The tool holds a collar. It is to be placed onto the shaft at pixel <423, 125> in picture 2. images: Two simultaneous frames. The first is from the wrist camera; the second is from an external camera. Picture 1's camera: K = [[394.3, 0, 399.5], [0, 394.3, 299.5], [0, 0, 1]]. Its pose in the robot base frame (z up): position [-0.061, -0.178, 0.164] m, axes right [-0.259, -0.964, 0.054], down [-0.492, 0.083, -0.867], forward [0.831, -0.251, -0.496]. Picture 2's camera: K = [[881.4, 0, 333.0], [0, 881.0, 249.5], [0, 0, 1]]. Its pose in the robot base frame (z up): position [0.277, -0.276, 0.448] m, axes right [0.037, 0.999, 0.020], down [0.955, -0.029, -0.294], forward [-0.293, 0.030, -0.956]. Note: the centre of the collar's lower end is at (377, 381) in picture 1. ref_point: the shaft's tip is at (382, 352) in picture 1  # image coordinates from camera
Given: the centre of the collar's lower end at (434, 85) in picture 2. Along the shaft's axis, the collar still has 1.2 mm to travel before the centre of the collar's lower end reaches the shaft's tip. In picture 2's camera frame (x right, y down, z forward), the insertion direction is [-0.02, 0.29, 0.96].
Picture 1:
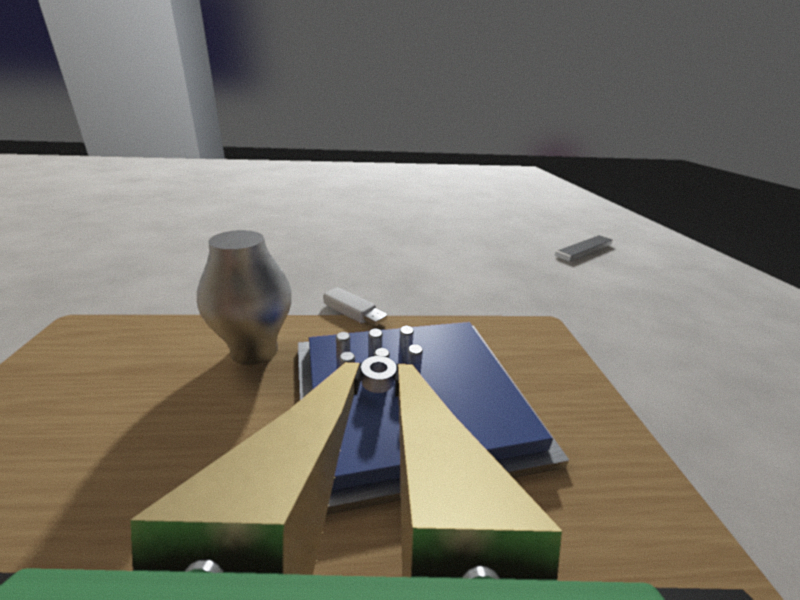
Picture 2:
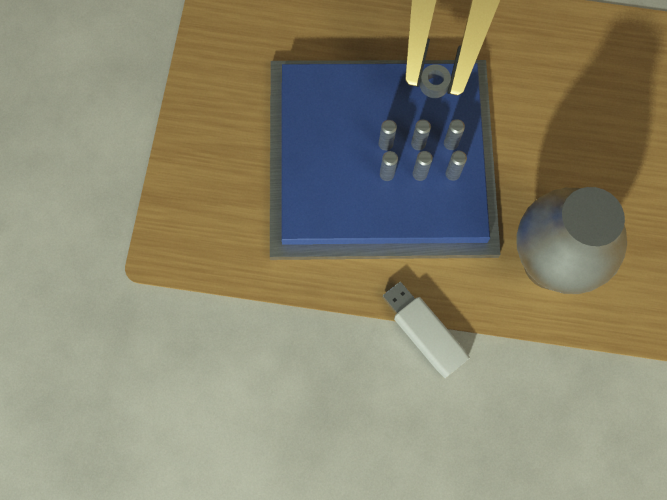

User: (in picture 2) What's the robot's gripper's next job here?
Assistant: Move the collar 23 mm to the near side. Then guide it straight on.
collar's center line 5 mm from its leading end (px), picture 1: (378, 372)
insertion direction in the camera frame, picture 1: [-0.05, 0.87, 0.50]
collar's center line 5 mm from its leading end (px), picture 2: (435, 80)
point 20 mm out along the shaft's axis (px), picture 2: (428, 107)
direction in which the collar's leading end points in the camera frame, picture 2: [0.00, 0.29, 0.96]
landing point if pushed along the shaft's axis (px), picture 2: (433, 86)
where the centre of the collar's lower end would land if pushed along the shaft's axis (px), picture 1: (377, 383)
